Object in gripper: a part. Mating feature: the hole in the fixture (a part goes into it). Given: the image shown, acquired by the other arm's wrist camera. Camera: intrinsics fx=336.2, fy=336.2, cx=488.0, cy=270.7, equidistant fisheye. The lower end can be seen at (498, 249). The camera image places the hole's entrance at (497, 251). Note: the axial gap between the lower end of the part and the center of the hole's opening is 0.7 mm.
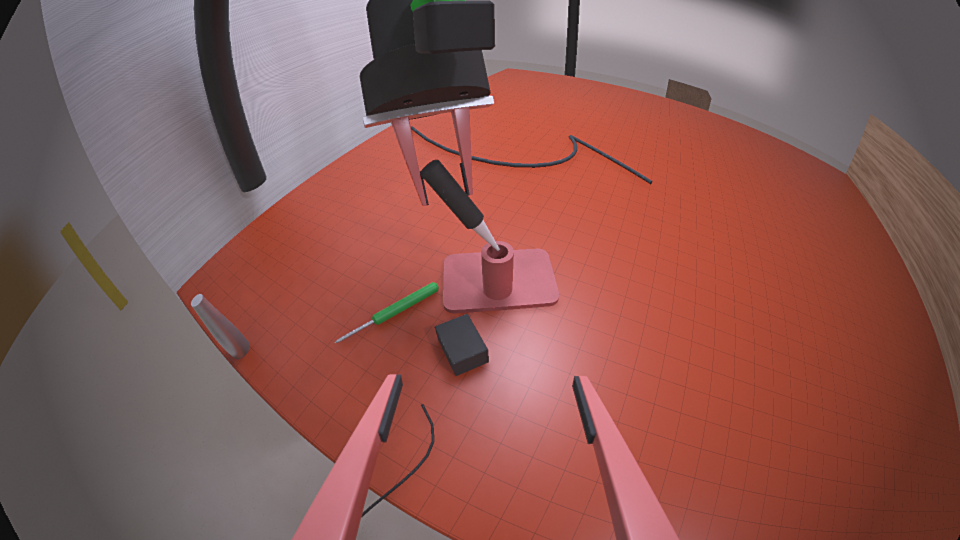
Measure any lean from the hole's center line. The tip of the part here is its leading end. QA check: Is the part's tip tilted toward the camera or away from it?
The tip is tilted 2° toward the camera.

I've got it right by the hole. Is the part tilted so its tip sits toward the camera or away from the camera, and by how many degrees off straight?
Tip toward the camera, 2°

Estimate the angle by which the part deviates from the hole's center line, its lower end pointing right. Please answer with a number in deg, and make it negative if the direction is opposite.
32

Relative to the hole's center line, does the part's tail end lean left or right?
Left

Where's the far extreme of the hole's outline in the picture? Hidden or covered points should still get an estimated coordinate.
(497, 244)

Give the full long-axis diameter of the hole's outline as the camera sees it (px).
22 px

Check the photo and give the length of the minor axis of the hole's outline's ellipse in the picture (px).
15 px

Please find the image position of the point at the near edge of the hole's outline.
(497, 259)

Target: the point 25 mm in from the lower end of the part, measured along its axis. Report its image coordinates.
(479, 226)

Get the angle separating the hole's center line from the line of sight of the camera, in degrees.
47 deg

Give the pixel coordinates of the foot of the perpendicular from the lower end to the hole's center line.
(497, 250)

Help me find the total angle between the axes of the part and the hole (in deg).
32 deg
